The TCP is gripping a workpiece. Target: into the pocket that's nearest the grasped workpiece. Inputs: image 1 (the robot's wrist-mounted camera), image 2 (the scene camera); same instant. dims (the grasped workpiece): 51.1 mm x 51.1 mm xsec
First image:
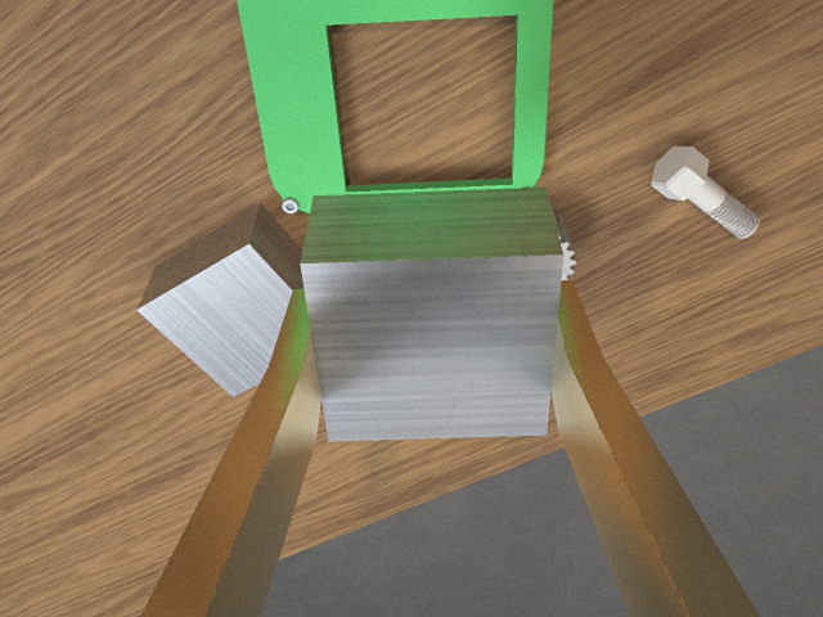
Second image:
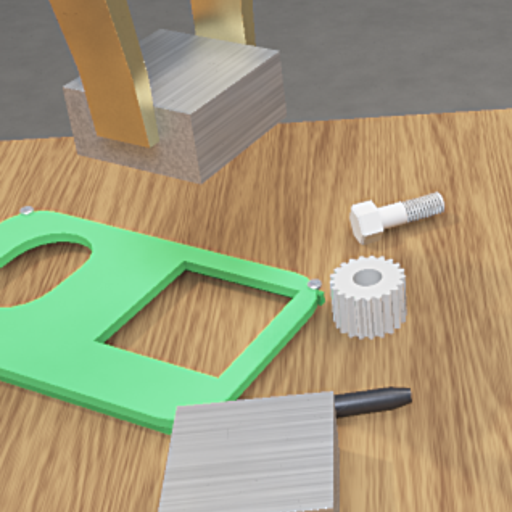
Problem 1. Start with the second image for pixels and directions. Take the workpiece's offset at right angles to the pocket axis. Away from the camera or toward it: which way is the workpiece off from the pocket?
toward
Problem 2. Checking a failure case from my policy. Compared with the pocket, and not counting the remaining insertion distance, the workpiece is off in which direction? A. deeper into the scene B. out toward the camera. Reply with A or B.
B
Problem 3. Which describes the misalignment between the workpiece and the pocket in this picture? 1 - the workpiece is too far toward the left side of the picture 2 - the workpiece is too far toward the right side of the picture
2
